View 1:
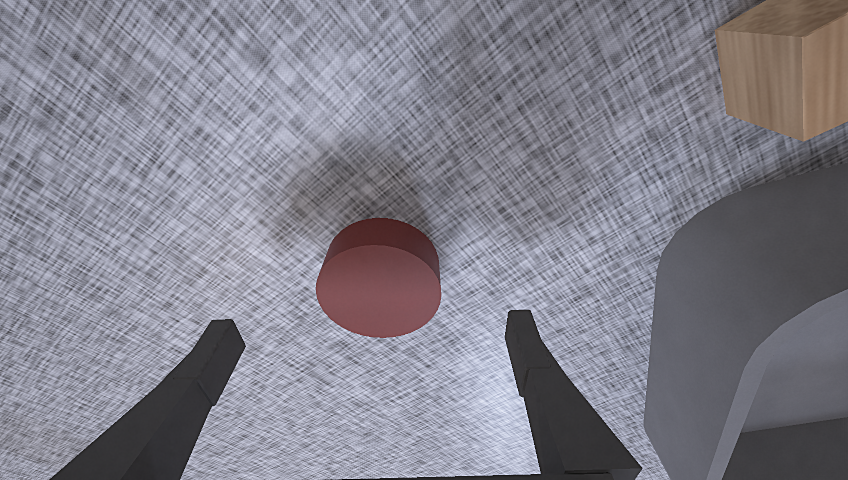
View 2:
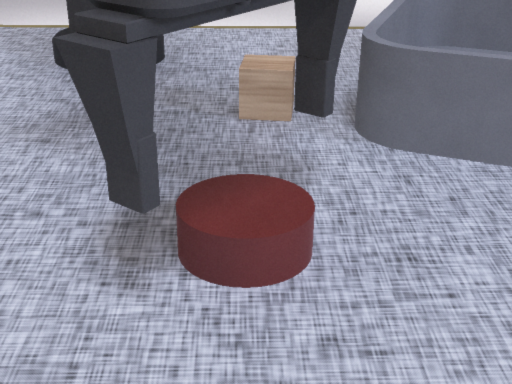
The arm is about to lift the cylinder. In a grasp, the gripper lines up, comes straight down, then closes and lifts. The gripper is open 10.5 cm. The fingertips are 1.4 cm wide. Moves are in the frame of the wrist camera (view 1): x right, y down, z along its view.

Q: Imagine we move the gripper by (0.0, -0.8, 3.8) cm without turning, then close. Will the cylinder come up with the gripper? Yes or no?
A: Yes
